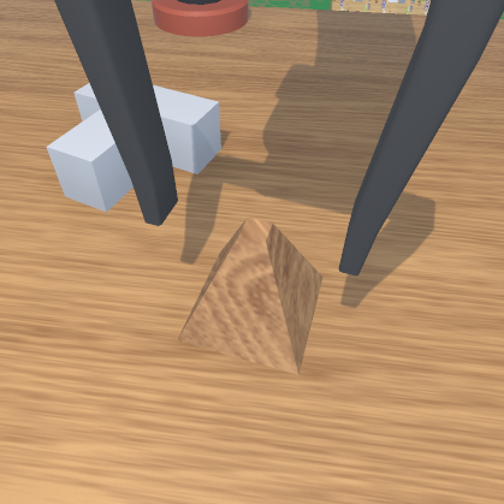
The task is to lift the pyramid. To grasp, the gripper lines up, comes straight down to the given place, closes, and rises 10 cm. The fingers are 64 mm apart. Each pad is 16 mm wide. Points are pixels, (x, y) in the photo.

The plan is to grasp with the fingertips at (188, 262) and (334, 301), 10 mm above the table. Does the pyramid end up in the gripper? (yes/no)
yes
